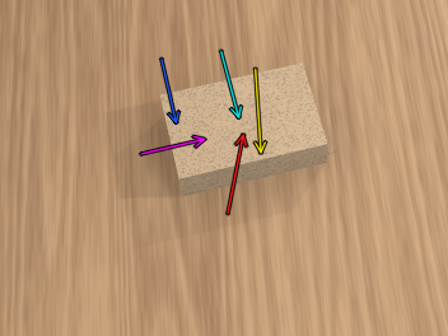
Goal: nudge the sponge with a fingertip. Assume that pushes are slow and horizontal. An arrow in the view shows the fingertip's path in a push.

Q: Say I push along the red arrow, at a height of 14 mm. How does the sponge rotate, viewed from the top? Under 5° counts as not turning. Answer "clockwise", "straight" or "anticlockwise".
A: straight
